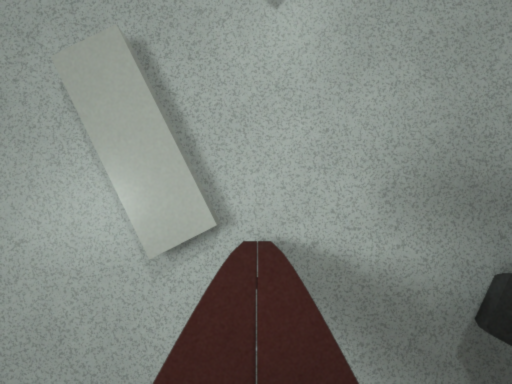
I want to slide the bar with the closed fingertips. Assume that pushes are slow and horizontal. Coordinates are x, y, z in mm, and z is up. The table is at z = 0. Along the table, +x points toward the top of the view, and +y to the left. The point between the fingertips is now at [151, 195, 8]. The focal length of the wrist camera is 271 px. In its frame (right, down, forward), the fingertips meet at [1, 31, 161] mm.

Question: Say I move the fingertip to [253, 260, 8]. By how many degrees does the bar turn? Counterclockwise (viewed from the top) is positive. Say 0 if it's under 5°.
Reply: 0

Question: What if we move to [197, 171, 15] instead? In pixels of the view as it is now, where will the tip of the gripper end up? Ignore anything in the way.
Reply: [298, 166]
